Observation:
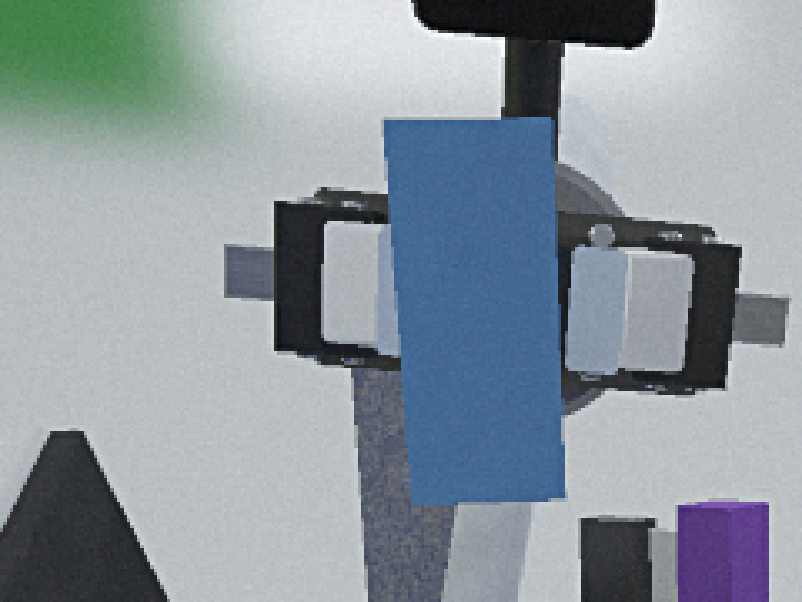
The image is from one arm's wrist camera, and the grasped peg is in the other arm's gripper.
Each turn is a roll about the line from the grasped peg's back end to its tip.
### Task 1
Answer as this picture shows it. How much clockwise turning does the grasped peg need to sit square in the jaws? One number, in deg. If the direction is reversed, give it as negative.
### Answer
6
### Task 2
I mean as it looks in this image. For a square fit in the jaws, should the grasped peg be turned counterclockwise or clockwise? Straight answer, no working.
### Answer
clockwise
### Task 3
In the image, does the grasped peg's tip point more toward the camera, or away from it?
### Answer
toward
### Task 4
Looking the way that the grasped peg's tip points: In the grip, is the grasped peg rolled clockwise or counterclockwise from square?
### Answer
clockwise
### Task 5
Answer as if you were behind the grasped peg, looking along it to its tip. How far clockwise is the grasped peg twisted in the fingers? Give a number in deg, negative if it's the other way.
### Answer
6
